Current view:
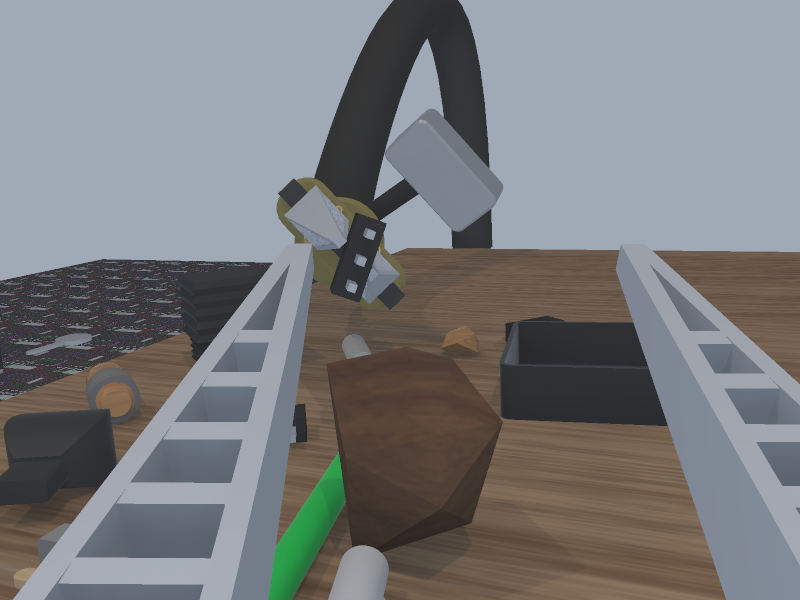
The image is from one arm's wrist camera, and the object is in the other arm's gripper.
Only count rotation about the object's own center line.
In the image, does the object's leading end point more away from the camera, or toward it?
toward
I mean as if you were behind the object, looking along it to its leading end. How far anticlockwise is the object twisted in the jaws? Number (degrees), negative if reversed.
-28
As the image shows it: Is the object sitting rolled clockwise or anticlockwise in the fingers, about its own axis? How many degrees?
28° anticlockwise
